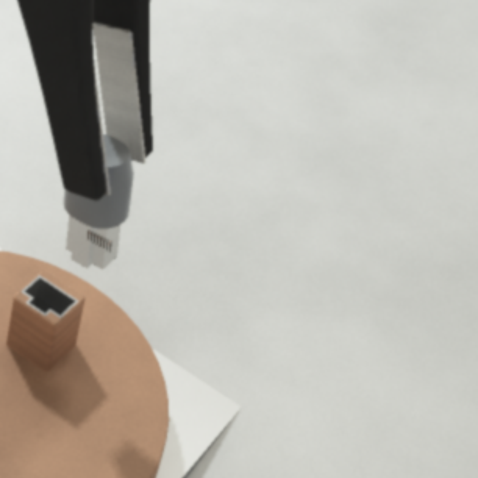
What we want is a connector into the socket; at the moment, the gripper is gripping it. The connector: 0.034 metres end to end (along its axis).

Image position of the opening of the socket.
[49, 296]
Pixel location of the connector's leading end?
[91, 253]
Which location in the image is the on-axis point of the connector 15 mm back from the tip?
[96, 208]
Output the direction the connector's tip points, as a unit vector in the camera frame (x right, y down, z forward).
[-0.06, 0.86, 0.51]
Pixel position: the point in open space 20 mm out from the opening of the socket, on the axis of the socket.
[59, 242]
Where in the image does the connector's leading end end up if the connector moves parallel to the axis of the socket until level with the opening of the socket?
[81, 302]
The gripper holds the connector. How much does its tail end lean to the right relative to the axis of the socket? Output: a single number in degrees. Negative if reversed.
-4
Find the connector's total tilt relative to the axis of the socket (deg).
4°
